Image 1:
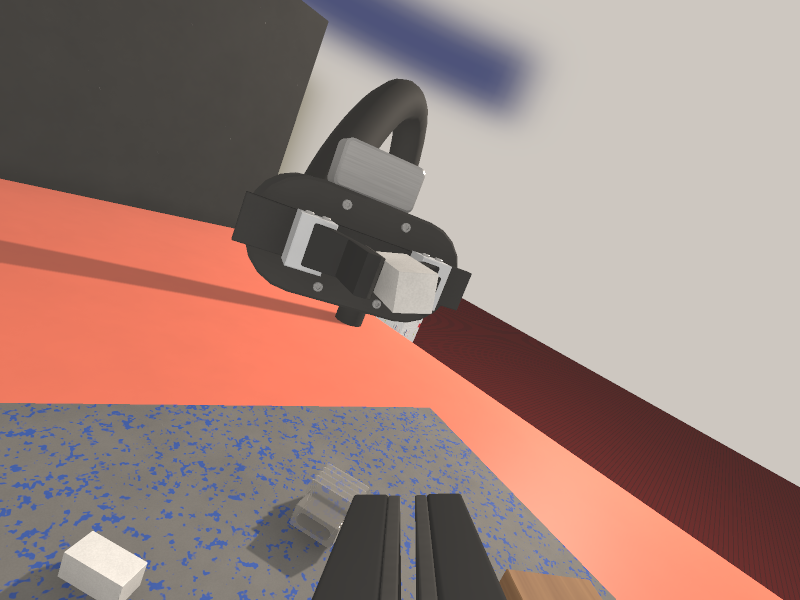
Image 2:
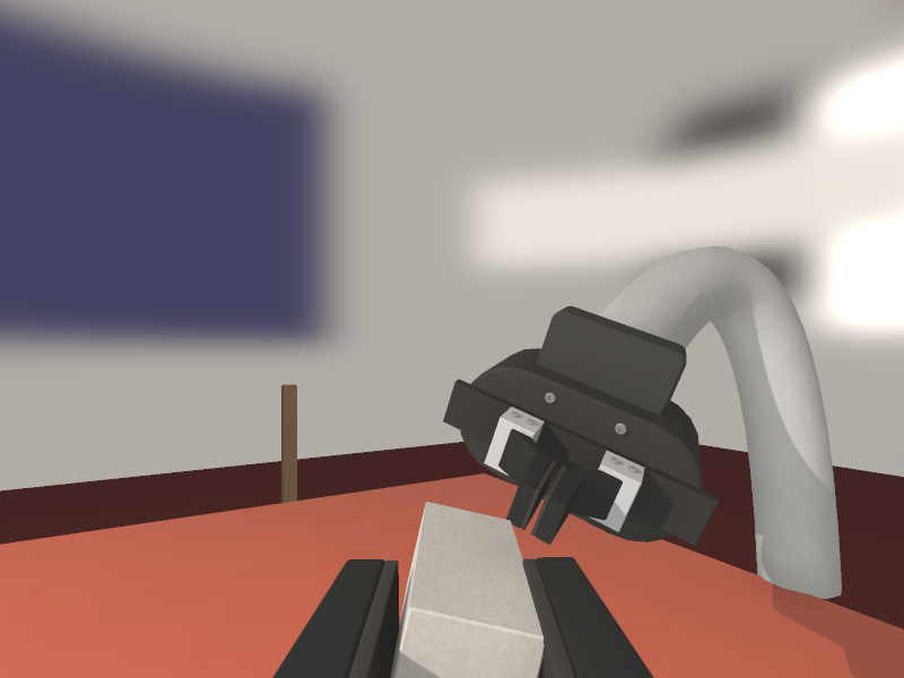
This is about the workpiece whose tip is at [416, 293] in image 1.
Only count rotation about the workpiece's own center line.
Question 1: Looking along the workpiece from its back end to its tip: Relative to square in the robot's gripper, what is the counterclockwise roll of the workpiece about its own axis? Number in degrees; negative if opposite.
-13.7
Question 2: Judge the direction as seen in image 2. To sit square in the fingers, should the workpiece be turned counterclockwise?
Yes
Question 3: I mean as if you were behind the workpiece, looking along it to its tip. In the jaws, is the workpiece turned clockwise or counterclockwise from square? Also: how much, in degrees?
13.7 degrees clockwise
